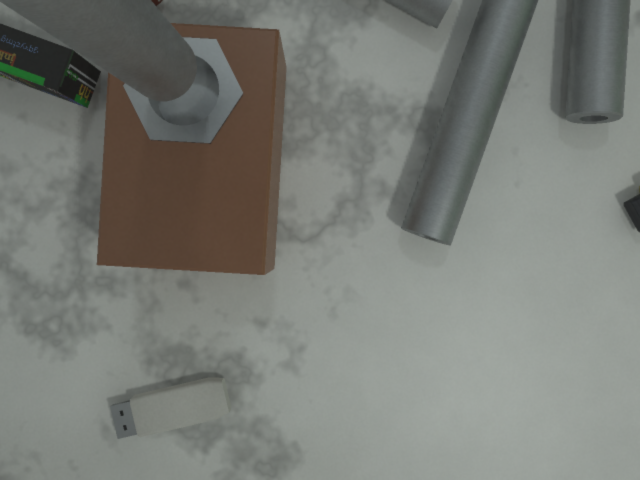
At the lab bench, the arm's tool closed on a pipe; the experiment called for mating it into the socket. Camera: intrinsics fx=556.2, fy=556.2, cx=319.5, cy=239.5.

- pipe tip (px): (163, 67)
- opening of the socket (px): (183, 89)
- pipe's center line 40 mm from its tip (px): (108, 19)
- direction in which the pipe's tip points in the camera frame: [0.04, -0.03, 1.00]
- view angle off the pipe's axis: 23°
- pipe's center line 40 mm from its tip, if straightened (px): (115, 14)
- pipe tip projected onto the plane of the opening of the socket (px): (178, 84)
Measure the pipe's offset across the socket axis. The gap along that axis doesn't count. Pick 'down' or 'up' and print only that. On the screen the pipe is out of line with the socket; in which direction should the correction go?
down
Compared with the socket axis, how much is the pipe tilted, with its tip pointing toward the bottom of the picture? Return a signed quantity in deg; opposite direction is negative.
-1
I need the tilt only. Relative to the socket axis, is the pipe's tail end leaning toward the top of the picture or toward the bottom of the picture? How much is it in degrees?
down, 1°
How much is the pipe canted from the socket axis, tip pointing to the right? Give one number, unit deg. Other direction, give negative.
+2
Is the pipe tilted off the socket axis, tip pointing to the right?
yes
